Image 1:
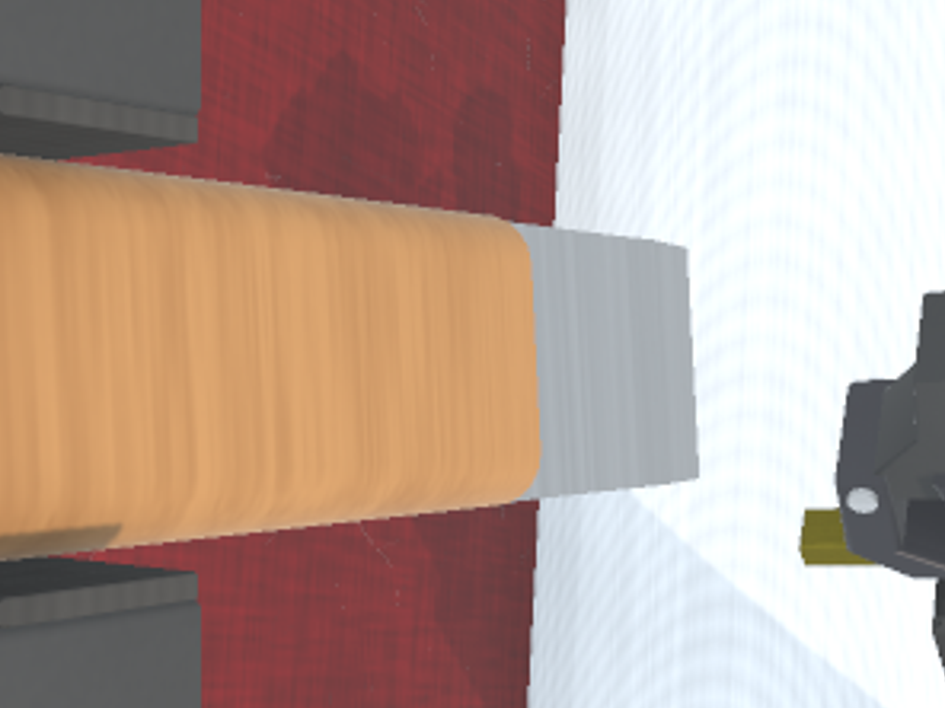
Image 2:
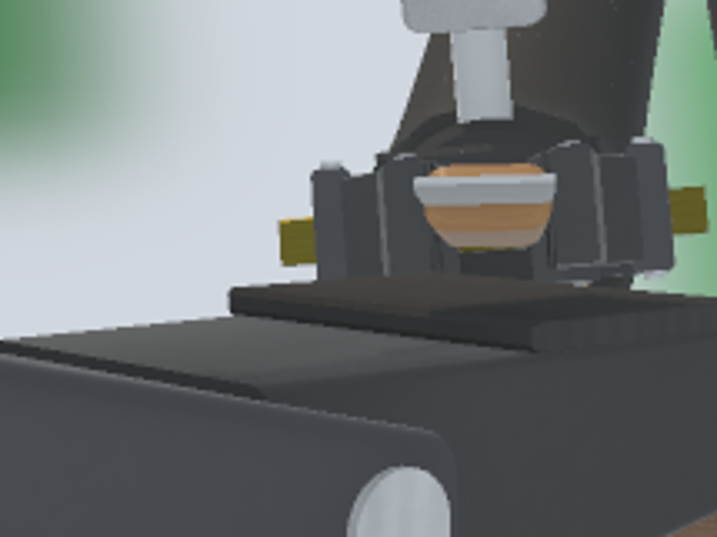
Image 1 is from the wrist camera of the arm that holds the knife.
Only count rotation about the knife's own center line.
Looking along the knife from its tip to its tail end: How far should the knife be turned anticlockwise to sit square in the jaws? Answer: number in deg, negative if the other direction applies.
3
